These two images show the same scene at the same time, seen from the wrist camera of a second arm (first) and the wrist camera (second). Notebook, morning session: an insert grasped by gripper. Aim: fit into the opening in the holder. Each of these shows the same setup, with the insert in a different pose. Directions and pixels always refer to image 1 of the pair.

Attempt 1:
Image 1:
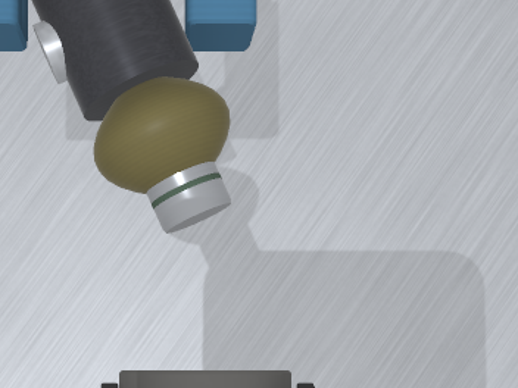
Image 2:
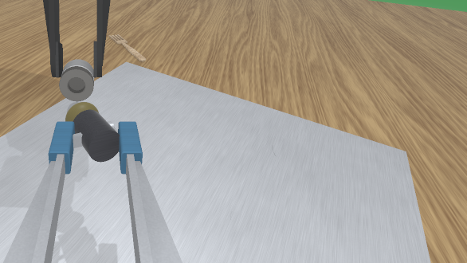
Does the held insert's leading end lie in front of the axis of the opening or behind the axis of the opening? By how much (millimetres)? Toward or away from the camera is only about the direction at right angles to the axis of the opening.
Behind, 7 mm
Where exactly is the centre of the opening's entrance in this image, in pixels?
[204, 370]
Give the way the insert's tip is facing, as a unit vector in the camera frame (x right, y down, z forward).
[0.41, 0.91, -0.02]
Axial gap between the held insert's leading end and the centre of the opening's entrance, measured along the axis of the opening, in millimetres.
22 mm

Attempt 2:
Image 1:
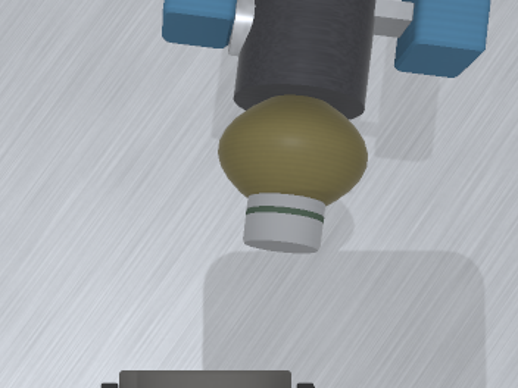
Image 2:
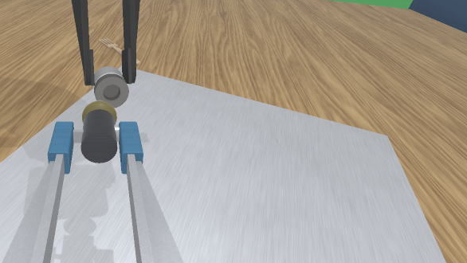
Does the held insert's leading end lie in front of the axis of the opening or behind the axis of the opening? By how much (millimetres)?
Behind, 3 mm
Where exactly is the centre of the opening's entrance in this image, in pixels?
[204, 370]
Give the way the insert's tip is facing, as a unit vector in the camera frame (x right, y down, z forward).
[-0.13, 0.99, -0.04]
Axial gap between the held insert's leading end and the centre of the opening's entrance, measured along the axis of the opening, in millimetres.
17 mm

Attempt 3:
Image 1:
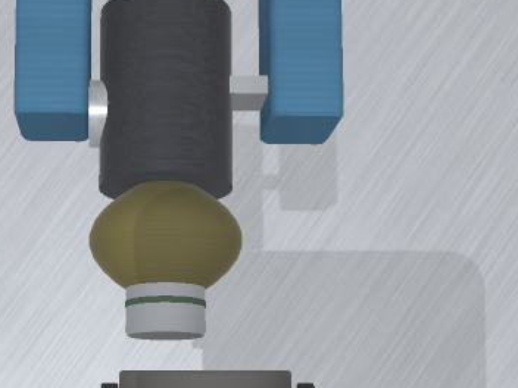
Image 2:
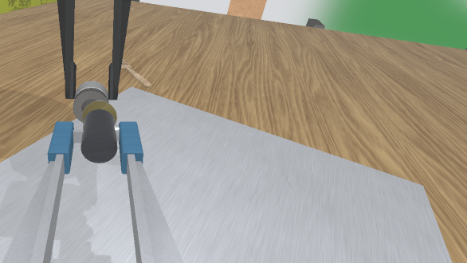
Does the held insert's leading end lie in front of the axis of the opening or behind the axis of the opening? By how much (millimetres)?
In front, 3 mm
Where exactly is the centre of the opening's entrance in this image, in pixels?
[204, 370]
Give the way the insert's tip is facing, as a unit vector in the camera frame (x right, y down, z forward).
[0.00, 0.99, -0.12]
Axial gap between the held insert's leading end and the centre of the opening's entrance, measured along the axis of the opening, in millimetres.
5 mm
